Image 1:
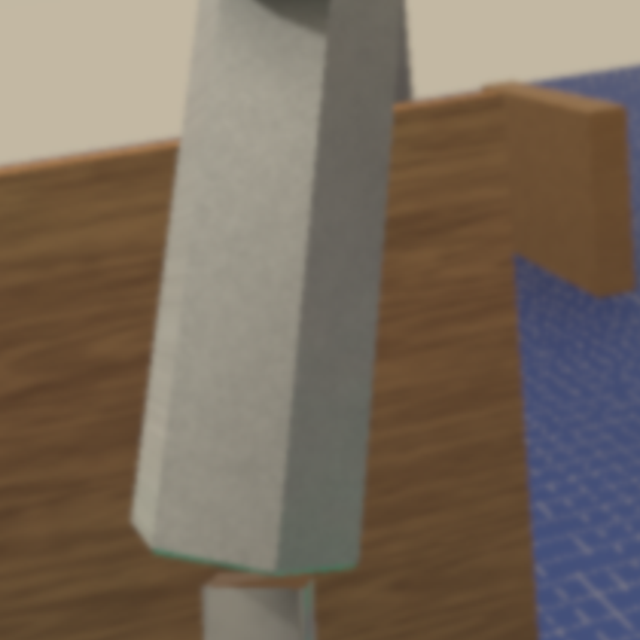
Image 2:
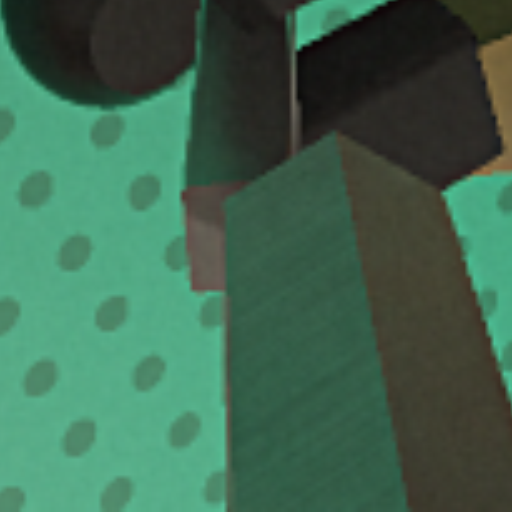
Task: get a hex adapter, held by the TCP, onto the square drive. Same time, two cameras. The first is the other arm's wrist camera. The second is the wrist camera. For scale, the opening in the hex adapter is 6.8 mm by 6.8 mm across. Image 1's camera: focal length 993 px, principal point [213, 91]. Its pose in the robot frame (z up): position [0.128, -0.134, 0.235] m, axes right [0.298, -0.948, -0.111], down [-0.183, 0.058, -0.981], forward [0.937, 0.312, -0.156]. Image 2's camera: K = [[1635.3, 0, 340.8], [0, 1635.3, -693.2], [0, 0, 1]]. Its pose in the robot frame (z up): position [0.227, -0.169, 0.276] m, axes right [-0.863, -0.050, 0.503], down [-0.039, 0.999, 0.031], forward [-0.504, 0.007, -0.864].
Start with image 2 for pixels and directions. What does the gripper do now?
Tilt the hex adapter's tail end 3° left and 8° away from the camera, pivoting on its leading end. Twist it 24° clockwise, as seen from its tail end. Shift the hex adapter 5 mm left. Then guide it straight on.
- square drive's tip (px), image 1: [259, 580]
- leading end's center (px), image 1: [240, 547]
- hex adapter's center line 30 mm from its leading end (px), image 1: [290, 68]
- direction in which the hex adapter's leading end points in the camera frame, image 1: [-0.12, 0.96, -0.23]
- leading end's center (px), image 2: [333, 260]
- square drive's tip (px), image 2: [241, 234]
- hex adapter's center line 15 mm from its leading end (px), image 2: [359, 419]
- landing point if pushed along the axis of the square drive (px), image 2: [332, 232]
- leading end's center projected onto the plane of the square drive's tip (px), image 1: [240, 593]
